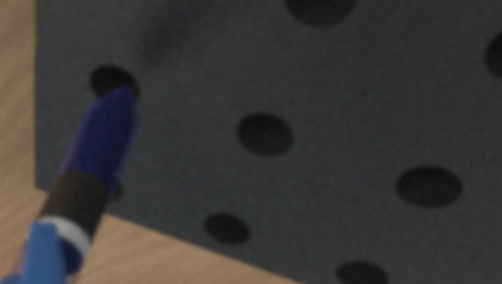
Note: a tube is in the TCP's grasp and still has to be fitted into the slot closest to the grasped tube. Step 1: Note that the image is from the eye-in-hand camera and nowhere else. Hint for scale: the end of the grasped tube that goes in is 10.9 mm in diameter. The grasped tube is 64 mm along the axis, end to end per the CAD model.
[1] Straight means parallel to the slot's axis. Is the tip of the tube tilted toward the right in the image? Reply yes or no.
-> no
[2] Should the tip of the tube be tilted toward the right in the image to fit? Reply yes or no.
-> yes
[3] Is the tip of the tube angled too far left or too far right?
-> Too far left
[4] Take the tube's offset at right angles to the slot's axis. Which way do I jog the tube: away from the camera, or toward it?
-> away
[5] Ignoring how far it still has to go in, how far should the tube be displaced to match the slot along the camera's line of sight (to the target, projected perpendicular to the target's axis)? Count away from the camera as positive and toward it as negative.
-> +5.0 mm
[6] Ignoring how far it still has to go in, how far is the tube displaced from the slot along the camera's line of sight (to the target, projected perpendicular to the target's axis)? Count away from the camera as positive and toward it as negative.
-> -5.0 mm
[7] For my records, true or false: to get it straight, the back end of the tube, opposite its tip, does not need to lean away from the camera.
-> False
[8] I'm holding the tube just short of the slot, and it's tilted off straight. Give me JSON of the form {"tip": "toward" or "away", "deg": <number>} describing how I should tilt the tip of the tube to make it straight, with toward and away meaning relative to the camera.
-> {"tip": "toward", "deg": 7.7}
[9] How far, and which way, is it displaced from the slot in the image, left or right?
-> 2.5 mm right
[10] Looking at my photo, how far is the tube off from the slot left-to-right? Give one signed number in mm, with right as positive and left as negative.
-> +2.5 mm
